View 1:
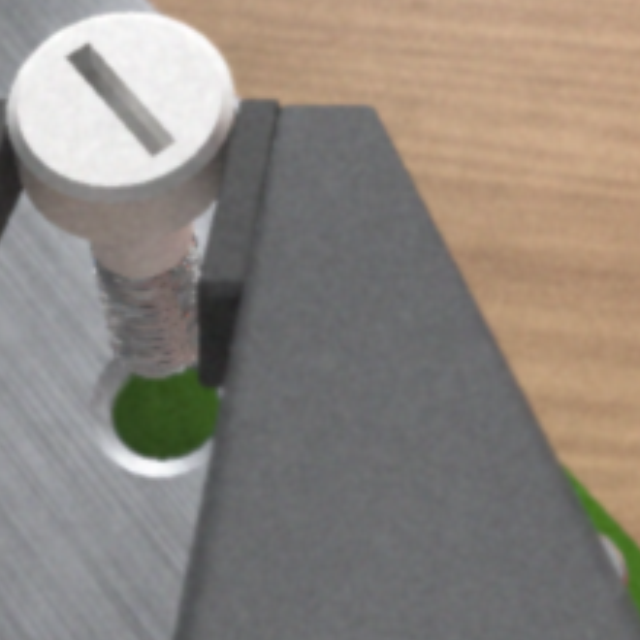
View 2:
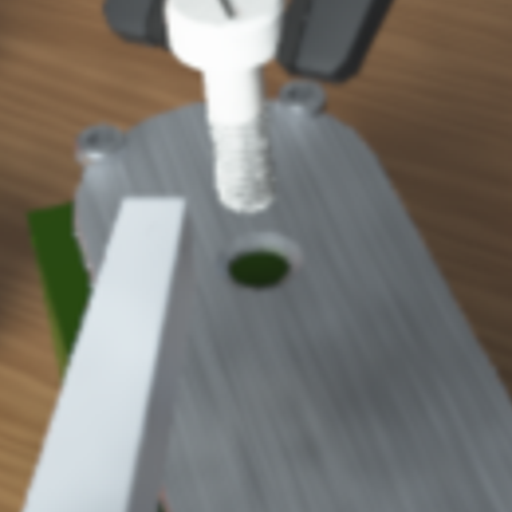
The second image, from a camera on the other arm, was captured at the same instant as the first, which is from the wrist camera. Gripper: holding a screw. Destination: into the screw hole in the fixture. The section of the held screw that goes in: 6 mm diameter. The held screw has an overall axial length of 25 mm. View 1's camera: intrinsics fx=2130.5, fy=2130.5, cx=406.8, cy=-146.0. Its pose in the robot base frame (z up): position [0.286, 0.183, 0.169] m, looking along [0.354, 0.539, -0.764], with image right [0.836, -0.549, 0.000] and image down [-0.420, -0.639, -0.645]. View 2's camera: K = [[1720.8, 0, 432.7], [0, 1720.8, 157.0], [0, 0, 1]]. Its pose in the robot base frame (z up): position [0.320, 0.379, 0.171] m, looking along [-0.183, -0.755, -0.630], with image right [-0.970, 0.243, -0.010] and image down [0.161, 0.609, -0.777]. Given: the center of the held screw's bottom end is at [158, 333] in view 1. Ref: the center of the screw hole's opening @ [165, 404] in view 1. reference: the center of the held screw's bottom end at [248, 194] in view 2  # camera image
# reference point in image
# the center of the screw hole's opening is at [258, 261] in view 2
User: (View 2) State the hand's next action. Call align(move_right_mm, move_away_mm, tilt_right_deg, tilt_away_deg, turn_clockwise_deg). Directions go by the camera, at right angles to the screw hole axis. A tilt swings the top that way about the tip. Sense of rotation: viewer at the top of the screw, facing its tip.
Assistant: align(0.4, -0.2, 1, 0, 0)
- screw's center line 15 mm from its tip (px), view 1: [136, 200]
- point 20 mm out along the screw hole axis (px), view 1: [133, 242]
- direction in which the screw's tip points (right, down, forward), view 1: [-0.01, 0.65, 0.76]
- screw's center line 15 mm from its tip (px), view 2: [235, 78]
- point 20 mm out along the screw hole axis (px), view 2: [244, 114]
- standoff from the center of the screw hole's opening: 9.3 mm
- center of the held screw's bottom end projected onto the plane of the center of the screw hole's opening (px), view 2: [255, 260]
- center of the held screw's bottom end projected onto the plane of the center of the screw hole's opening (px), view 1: [172, 404]

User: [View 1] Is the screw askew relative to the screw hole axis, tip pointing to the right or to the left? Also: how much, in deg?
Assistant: 1 degree left
